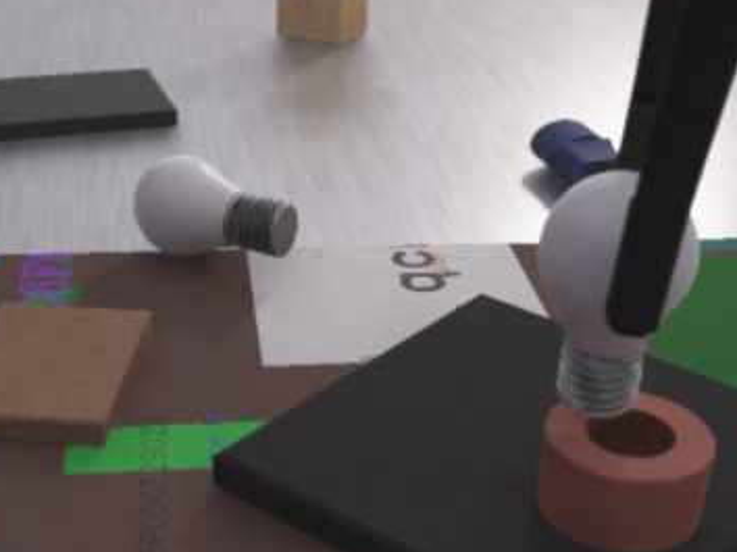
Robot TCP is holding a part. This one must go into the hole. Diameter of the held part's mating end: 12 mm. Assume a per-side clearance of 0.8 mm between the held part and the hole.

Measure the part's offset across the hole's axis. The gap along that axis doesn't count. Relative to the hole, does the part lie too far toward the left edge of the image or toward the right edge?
It lies too far toward the left edge.

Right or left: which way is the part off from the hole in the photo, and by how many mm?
Left, 5.9 mm

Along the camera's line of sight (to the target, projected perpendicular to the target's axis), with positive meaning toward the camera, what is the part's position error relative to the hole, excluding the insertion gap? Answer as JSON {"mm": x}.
{"mm": -2.8}

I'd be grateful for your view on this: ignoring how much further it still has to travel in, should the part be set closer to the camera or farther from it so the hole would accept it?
closer

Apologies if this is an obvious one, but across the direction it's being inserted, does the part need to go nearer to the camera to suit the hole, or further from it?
nearer

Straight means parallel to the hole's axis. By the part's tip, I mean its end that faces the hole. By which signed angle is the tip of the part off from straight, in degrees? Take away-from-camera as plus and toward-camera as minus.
+10.0°

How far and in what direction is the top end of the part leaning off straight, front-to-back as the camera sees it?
10.0° toward the camera

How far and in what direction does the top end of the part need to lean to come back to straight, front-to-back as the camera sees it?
10.0° away from the camera
